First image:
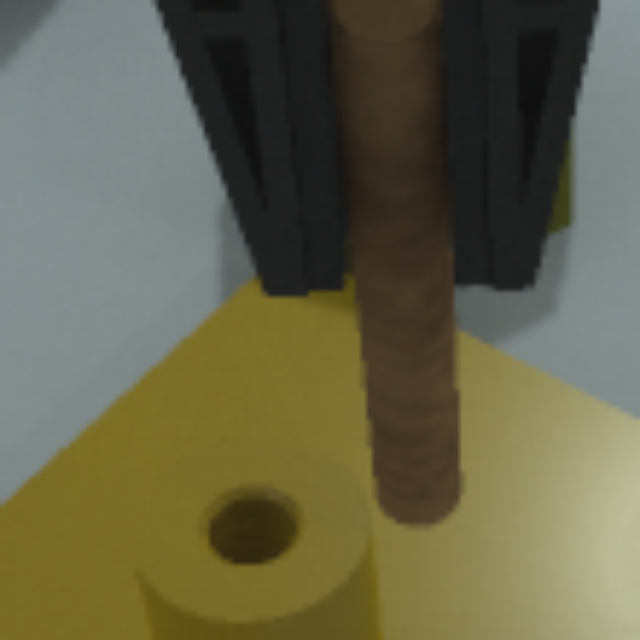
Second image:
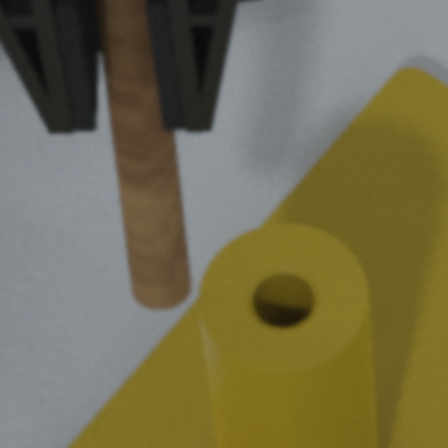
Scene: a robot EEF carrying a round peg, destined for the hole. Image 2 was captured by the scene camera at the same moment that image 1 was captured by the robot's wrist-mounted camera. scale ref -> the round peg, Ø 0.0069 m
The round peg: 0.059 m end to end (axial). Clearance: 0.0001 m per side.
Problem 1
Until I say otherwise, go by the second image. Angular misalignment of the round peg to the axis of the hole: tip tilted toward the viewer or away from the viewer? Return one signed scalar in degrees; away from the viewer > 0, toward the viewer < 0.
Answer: -11.4
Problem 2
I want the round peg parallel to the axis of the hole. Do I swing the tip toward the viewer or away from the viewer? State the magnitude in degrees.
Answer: 11.4 degrees away
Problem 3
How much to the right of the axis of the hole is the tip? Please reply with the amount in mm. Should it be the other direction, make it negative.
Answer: -13.5
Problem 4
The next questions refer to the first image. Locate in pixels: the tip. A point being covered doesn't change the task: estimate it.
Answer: [418, 491]
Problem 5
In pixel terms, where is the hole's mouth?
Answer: [251, 525]
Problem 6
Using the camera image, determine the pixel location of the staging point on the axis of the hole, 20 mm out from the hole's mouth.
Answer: [225, 353]
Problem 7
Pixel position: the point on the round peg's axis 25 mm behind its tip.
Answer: [407, 320]
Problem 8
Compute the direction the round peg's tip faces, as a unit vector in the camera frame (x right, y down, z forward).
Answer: [-0.01, 0.52, 0.86]
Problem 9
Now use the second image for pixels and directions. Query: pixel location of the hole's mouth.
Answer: [283, 297]
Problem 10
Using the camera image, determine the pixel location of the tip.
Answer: [161, 290]
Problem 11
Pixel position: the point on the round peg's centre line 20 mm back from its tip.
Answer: [147, 170]
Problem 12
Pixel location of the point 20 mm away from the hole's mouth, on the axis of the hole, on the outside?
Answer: [274, 208]
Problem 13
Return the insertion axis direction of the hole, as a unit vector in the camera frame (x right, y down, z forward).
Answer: [0.01, 0.45, 0.89]
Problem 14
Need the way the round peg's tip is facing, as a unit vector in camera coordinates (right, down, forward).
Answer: [0.02, 0.62, 0.79]
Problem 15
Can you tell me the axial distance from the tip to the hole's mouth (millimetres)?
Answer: 2.9
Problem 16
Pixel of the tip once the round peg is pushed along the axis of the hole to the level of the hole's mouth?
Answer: [163, 302]
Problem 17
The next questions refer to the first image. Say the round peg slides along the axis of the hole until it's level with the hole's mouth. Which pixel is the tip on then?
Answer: [420, 515]
